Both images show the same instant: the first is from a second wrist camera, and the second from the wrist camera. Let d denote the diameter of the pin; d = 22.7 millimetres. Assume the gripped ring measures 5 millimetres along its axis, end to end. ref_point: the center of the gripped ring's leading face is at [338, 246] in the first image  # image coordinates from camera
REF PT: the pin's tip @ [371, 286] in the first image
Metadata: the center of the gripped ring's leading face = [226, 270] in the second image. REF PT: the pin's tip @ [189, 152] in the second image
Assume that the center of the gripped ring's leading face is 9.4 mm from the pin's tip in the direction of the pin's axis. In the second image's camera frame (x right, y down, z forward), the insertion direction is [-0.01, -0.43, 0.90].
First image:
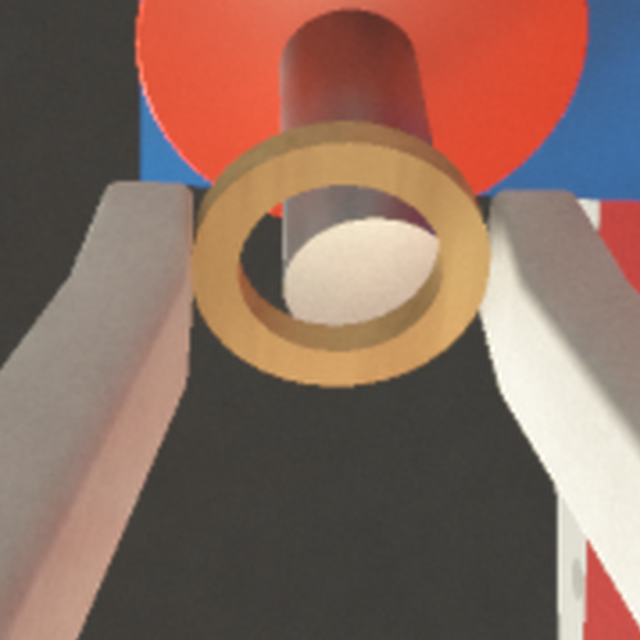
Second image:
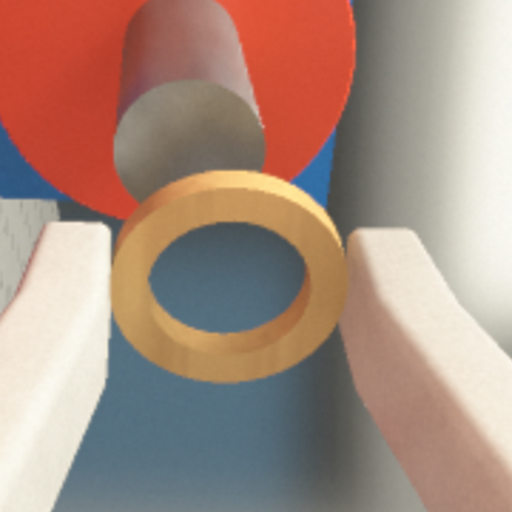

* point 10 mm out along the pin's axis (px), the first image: [376, 341]
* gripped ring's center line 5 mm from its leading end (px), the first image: [340, 271]
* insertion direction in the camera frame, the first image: [0.00, -0.59, 0.81]
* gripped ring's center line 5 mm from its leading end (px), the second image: [228, 290]
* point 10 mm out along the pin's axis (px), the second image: [191, 180]
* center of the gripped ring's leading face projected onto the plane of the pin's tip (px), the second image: [222, 240]
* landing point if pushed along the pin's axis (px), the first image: [334, 196]

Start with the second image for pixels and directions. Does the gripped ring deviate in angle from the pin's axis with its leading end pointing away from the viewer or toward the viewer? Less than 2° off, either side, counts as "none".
toward

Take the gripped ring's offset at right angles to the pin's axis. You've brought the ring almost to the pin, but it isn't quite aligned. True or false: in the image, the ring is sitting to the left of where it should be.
False

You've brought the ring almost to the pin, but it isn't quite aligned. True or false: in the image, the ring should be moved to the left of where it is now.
True

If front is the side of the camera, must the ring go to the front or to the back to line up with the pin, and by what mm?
To the front, 15.4 mm.

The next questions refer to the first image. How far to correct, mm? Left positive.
-3.6 mm

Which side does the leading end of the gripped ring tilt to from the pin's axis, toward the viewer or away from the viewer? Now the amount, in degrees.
away, 5.2°

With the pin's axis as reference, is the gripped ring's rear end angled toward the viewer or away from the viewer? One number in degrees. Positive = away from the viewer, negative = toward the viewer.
-5.2
